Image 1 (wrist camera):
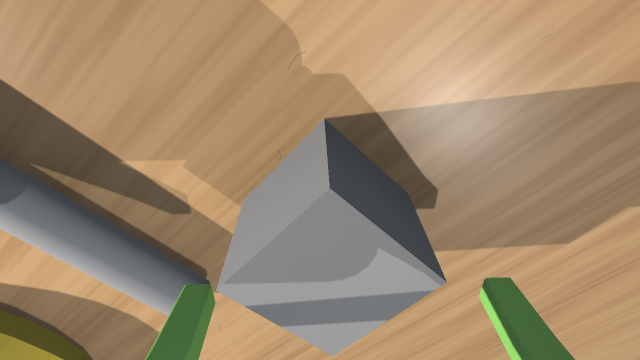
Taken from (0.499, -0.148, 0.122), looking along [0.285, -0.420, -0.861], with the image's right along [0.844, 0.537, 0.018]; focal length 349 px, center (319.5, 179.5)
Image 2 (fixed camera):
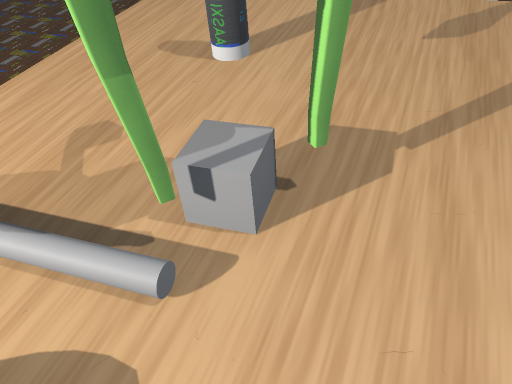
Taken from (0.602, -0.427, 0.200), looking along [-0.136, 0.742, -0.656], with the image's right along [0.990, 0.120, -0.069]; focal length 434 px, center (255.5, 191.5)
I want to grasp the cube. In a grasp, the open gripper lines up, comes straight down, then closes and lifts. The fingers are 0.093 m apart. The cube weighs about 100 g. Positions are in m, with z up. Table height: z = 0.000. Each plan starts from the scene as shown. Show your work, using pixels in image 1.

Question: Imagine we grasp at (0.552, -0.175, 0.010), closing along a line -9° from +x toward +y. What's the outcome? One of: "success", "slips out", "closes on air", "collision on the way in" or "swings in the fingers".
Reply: Open fingertips: (298, 51) and (477, 213)
Their height above the table: 0.010 m
Way in: clear.
Between the pads: nothing. They close 0.008 m to the side of it.
Answer: closes on air

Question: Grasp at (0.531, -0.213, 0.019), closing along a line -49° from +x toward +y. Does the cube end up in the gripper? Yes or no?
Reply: Open fingertips: (263, 80) and (312, 297)
Their height above the table: 0.019 m
Way in: clear.
The fingers overlap it by 0.030 m from their tips.
They meet a corner or a slope.
That's too steep for friction to hold.
Answer: No

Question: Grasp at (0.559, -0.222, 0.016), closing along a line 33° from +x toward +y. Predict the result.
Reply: Open fingertips: (227, 250) and (458, 245)
Their height above the table: 0.016 m
Way in: clear.
The fingers overlap it by 0.033 m from their tips.
They meet a corner or a slope.
That's too steep for friction to hold.
Answer: It slips out as the fingers close.

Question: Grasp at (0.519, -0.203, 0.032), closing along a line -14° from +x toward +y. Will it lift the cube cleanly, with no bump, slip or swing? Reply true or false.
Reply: Open fingertips: (140, 80) and (369, 269)
Their height above the table: 0.032 m
Way in: a finger hits the cube at (367, 314).
Answer: false

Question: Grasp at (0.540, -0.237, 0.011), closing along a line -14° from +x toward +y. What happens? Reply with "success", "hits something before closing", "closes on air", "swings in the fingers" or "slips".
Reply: Open fingertips: (189, 176) and (355, 300)
Their height above the table: 0.011 m
Way in: clear.
The fingers overlap it by 0.038 m from their tips.
Width at the pads: 0.048 m
Once gripped, the pads press on it head-on.
Weight: about 100 g
Center of mass: (328, 233), 0.024 m horizontally from the middle of where it's gripped
The pads can hold that.
Answer: success

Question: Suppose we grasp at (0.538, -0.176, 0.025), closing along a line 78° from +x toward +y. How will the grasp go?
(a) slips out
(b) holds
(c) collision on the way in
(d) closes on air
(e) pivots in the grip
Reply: Open fingertips: (274, 230) and (506, 26)
Their height above the table: 0.025 m
Way in: a finger hits the cube at (256, 275).
Answer: c

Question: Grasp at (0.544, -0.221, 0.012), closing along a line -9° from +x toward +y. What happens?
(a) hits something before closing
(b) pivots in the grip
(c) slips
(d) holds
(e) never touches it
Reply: Open fingertips: (211, 154) and (390, 278)
Their height above the table: 0.012 m
Way in: clear.
The fingers overlap it by 0.037 m from their tips.
Width at the pads: 0.048 m
Once gripped, the pads press on it head-on.
Weight: about 100 g
Center of mass: (328, 233), 0.008 m horizontally from the middle of where it's gripped
The pads can hold that.
Answer: d
